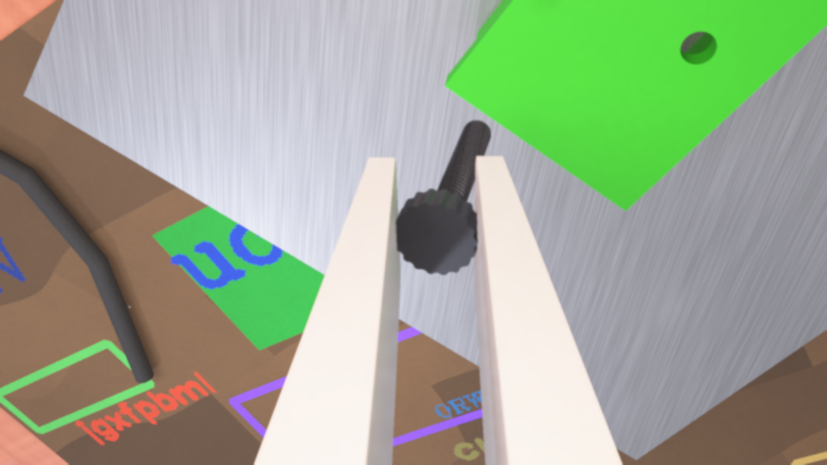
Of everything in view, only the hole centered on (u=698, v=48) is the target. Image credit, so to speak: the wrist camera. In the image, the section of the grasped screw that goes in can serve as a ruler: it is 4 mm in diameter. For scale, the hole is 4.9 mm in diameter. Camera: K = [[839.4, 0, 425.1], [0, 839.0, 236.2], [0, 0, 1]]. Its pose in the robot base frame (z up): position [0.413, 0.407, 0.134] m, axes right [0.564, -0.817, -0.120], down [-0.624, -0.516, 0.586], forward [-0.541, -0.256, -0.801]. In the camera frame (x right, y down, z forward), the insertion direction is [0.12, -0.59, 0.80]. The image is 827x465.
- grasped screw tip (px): x=477, y=132
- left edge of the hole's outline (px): x=680, y=50
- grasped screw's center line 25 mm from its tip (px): x=437, y=232
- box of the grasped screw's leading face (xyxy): [463, 119, 491, 144]
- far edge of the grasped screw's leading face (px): x=479, y=145
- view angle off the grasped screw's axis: 29°
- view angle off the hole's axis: 25°
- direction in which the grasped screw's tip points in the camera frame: [0.23, -0.55, 0.80]
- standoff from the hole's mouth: 11.8 mm
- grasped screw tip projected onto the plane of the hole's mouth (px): x=483, y=93
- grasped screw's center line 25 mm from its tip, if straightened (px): x=461, y=240
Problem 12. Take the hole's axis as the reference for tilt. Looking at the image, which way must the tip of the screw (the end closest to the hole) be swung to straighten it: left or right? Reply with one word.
left
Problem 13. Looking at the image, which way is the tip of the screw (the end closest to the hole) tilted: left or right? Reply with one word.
right
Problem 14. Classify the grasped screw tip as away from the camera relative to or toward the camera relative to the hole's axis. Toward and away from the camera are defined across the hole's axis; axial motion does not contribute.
away
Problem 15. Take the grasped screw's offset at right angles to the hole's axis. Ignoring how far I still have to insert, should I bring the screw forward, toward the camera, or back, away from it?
I should bring it forward.
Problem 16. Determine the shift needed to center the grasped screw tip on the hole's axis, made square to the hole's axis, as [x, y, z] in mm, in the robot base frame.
[23.8, -19.3, 0.0]
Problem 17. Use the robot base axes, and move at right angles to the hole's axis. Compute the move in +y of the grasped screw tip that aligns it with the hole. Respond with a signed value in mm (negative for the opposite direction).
-19.3
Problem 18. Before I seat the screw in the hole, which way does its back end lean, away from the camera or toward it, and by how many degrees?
Toward the camera, by 3 degrees.
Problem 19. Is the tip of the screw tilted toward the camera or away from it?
away
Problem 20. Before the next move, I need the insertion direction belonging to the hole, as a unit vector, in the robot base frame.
[0.00, 0.00, -1.00]
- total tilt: 7°
